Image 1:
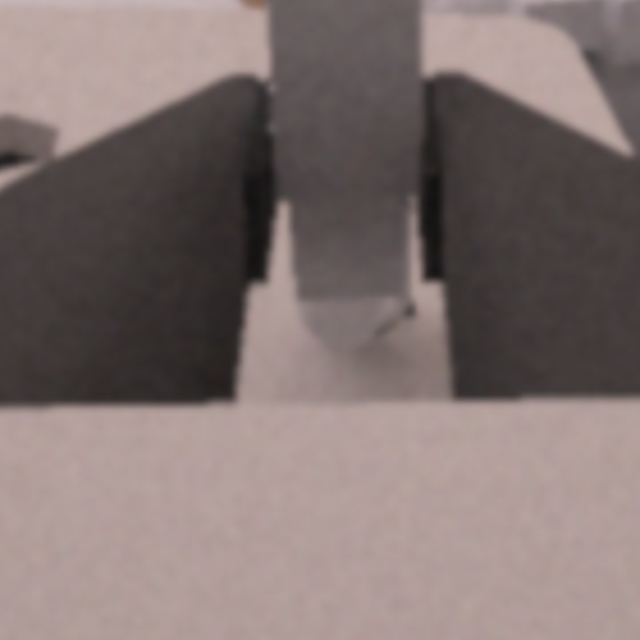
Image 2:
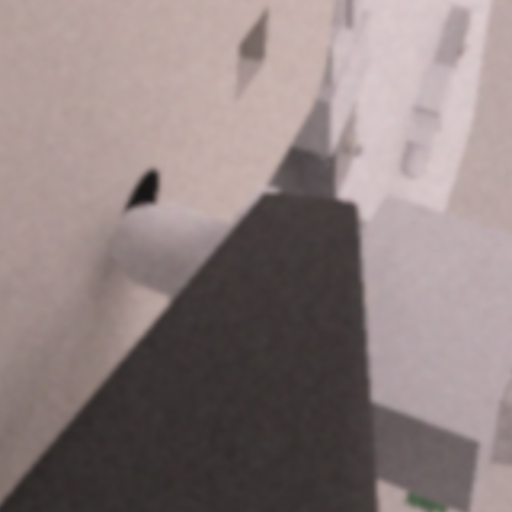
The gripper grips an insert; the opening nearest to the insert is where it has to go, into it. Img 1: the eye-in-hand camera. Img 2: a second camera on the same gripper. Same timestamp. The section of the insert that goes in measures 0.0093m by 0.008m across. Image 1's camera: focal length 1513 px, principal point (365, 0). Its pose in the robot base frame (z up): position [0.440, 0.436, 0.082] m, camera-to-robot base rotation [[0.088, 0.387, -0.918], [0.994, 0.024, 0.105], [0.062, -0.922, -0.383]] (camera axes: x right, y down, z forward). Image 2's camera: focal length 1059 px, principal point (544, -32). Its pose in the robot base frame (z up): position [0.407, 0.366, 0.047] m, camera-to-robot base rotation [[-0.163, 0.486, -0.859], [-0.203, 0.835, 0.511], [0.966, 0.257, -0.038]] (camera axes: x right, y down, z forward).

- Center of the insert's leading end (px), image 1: (343, 328)
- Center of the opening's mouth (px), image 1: (348, 308)
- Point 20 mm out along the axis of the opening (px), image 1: (363, 91)
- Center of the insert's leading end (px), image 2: (126, 233)
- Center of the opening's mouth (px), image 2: (139, 210)
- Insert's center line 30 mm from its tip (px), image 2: (412, 335)
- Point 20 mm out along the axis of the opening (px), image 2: (331, 264)
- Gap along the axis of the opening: 0.6 mm
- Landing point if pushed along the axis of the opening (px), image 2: (120, 231)
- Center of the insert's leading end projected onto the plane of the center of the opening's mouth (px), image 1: (343, 334)
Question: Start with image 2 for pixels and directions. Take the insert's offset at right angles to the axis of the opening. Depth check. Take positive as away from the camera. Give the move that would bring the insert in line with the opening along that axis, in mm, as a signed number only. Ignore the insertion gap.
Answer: +2.9
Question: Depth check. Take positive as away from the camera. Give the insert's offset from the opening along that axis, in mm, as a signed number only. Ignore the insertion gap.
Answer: -2.9
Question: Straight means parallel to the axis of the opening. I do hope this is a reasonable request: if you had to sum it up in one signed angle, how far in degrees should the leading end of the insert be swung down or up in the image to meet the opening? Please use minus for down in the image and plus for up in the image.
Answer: -3°
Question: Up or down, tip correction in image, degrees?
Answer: Down 3°
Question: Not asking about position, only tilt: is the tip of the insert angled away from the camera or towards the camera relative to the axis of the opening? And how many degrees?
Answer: Away, 10 deg
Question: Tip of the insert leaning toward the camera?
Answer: No
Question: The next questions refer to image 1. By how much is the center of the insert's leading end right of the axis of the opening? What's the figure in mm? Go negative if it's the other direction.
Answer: -0.3
